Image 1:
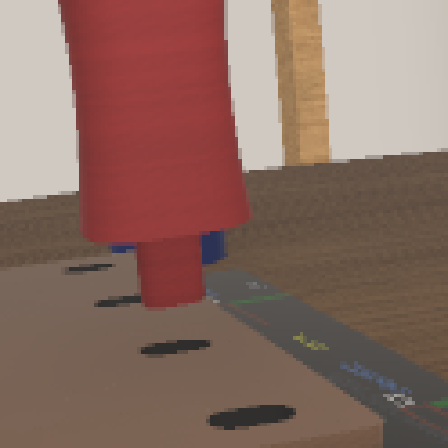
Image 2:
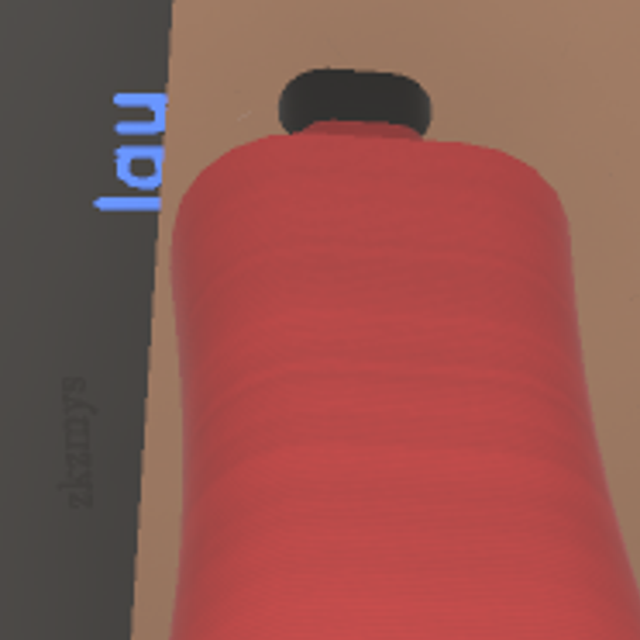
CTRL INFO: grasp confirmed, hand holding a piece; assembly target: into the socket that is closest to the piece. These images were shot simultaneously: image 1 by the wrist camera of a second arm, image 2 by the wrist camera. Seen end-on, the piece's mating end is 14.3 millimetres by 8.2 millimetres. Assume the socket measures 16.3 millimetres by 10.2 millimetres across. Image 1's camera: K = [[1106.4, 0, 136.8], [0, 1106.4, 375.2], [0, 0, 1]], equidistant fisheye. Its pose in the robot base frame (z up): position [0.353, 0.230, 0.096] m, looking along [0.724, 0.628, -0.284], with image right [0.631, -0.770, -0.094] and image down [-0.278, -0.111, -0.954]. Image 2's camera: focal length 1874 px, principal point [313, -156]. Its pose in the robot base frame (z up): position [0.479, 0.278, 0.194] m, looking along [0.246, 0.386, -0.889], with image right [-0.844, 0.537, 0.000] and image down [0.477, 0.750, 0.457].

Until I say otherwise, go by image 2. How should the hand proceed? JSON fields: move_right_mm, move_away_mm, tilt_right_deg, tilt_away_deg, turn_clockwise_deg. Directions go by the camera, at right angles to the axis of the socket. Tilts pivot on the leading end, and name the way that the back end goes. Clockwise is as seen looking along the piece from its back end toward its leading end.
{"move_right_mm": -0.3, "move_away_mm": 2.3, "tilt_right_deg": -2, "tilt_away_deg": 3, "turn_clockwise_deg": 0}

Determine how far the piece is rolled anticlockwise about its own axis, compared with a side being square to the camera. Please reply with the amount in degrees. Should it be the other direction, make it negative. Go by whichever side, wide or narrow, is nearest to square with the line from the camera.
-11
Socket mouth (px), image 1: [175, 346]
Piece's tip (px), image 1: [173, 301]
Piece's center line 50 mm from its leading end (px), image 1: [149, 70]
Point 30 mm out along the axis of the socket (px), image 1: [163, 212]
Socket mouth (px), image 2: [355, 111]
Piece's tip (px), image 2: [359, 155]
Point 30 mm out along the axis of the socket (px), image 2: [361, 305]
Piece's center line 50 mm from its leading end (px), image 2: [395, 532]
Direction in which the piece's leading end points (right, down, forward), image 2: [-0.03, -0.41, 0.91]
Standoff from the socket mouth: 11 mm
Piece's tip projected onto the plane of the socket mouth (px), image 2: [357, 92]
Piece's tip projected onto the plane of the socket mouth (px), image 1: [178, 349]
